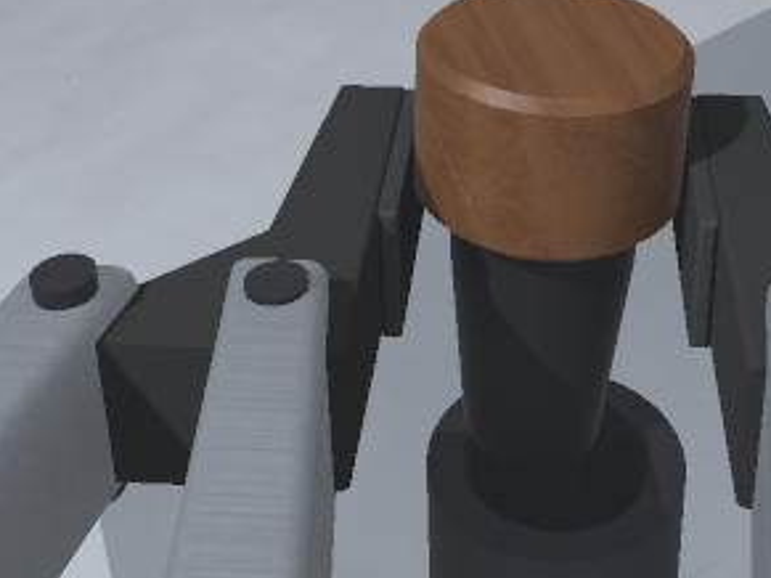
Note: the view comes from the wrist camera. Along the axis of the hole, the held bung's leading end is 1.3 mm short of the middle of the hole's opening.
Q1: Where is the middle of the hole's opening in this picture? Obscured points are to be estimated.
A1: (555, 456)

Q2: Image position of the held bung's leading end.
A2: (531, 417)

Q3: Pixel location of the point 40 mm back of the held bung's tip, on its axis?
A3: (554, 57)

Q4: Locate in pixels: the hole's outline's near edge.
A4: (555, 531)

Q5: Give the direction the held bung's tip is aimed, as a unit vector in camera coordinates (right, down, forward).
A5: [-0.04, 0.92, 0.39]

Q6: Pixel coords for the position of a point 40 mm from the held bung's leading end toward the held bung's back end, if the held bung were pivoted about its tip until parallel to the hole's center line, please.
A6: (537, 56)

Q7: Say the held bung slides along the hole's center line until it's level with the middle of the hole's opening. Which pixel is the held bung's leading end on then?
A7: (531, 427)

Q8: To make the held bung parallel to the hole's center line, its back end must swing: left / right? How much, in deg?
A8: Left, 2.2 degrees

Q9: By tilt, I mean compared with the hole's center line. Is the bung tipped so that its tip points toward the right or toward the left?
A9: Its tip points toward the left.

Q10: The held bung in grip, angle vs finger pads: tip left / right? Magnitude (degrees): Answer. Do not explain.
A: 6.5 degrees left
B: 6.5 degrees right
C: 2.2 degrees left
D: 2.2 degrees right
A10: C

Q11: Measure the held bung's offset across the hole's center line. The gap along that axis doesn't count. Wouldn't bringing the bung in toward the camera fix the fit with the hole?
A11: Yes

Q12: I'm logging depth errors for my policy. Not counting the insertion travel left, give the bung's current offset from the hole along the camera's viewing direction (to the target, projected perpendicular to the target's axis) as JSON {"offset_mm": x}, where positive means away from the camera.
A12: {"offset_mm": 3.8}
